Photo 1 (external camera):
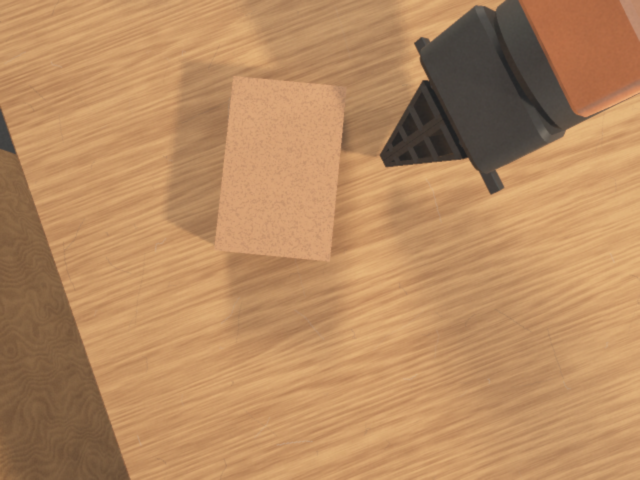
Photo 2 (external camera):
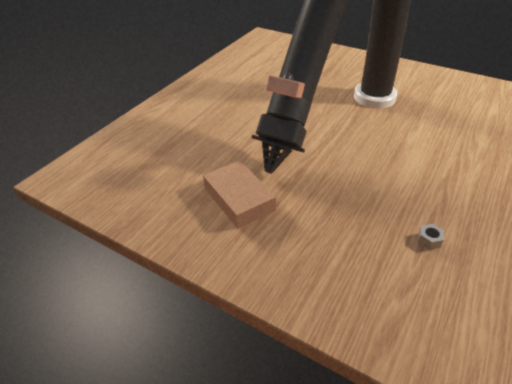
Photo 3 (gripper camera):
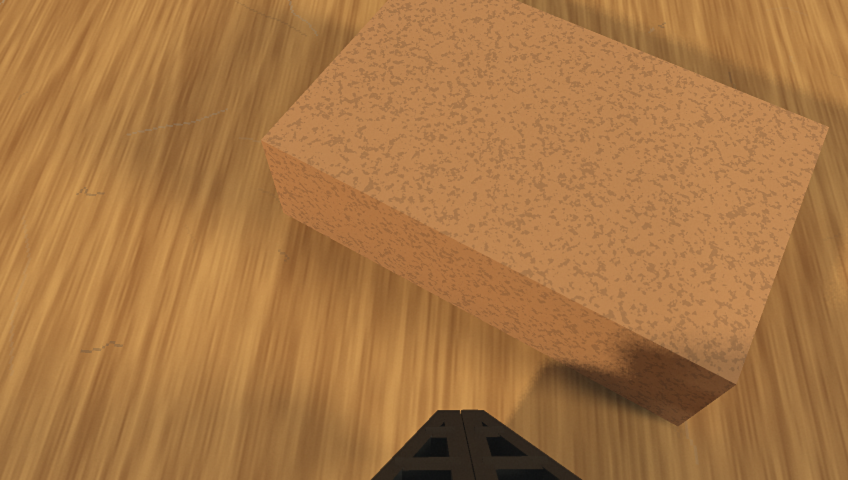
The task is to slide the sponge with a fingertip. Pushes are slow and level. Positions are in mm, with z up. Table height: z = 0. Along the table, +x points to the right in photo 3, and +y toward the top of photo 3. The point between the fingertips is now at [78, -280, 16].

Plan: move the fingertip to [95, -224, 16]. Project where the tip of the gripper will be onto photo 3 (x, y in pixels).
[526, 209]

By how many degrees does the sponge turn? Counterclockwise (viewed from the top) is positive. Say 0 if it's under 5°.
0

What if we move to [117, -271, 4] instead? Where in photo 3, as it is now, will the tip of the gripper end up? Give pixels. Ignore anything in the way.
[634, 415]

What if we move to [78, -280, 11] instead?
[458, 449]
